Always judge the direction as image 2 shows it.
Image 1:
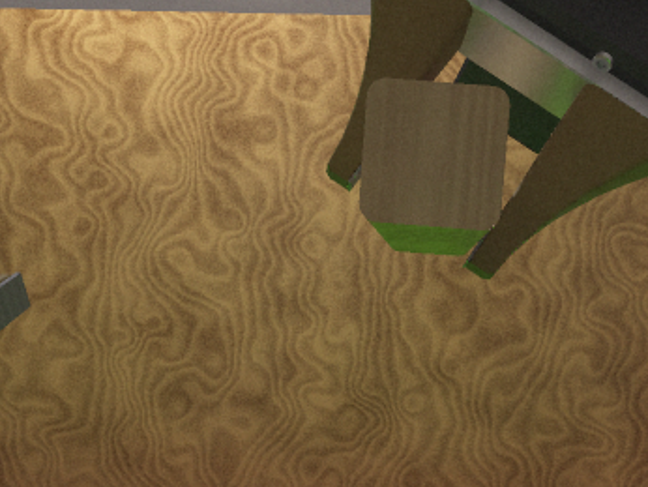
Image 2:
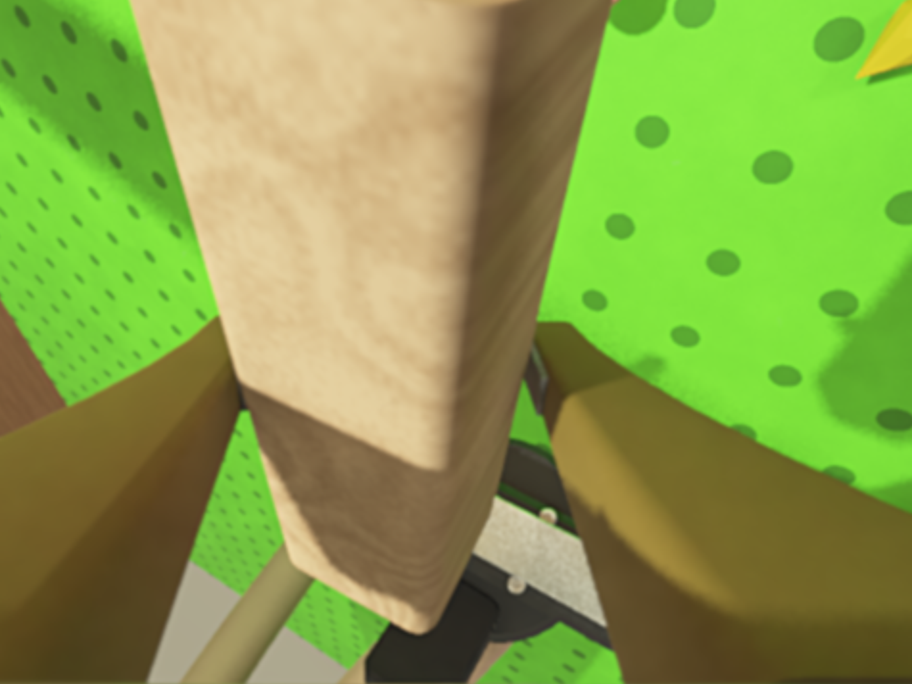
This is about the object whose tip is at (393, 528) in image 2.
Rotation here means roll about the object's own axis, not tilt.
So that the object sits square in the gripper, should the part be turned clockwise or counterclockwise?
counterclockwise

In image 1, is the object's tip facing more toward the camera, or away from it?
toward
